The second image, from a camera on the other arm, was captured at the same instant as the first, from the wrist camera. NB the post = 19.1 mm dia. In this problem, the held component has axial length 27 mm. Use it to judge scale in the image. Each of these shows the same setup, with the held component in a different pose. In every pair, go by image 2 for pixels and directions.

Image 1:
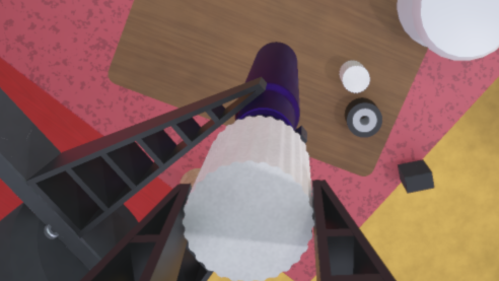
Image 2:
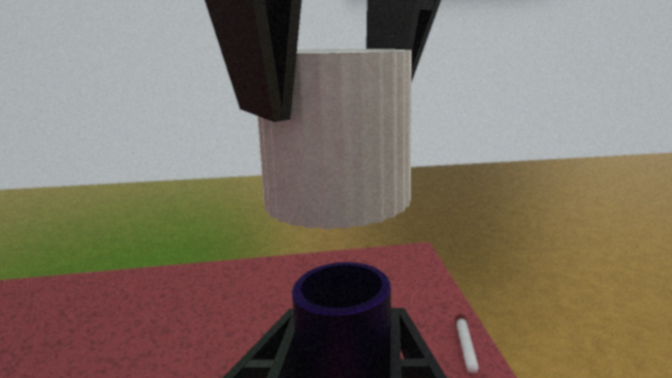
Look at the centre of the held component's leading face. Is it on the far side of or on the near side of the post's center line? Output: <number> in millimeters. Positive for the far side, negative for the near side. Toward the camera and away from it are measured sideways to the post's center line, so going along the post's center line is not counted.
0
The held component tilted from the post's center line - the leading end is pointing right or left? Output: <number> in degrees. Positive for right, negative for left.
0

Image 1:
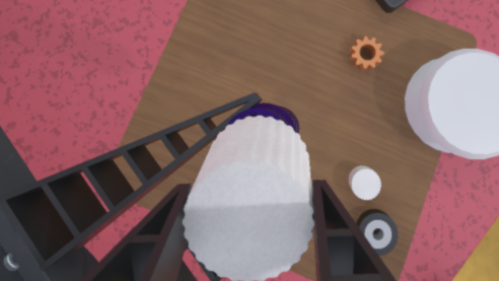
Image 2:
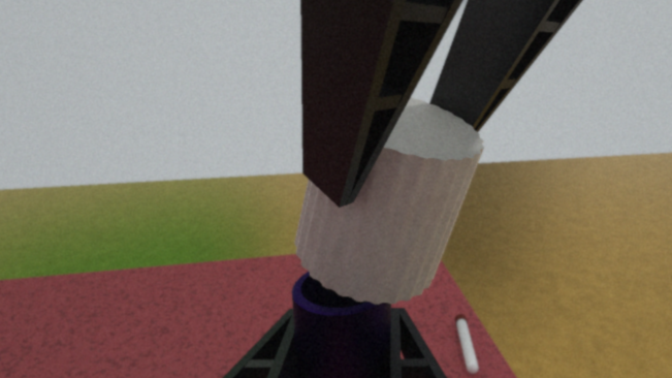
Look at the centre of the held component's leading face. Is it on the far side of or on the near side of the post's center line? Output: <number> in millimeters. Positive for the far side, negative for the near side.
-2
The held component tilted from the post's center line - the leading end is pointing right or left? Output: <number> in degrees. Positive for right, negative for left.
-14
